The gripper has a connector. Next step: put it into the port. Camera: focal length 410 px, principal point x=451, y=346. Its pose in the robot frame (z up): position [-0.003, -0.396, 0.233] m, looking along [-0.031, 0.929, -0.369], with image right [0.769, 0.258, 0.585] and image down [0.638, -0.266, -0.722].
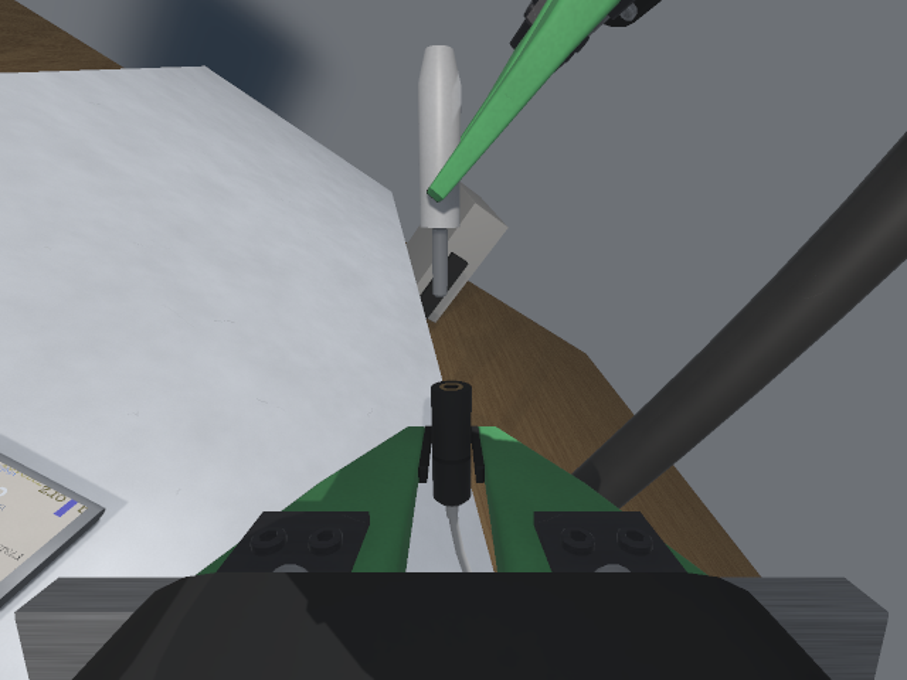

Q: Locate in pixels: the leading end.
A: x=440, y=295
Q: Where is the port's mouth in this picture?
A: x=451, y=386
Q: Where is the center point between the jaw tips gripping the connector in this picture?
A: x=430, y=198
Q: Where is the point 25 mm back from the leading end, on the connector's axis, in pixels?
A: x=439, y=198
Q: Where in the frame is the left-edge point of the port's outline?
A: x=443, y=386
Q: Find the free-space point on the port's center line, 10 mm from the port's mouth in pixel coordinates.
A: x=450, y=350
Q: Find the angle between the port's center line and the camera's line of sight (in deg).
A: 71
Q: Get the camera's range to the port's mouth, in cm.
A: 11.2 cm
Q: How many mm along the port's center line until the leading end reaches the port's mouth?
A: 24 mm
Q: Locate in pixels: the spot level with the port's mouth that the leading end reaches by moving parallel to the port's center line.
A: x=441, y=379
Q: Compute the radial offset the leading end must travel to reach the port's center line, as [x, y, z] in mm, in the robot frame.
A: [3.3, -5.2, 2.9]
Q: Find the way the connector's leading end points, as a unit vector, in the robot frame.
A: [0.59, 0.04, -0.81]
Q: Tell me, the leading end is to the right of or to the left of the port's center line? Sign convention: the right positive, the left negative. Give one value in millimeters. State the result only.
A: -3
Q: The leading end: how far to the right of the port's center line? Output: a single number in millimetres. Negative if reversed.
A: -3
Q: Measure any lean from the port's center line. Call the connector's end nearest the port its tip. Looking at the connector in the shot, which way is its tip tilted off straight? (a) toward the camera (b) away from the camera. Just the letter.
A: b
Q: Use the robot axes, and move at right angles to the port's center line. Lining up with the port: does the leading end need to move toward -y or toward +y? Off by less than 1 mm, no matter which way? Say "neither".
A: -y
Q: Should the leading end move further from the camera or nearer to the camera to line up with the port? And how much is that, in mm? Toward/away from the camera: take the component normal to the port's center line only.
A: 6 mm nearer
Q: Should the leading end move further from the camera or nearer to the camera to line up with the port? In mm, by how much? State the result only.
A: 6 mm nearer
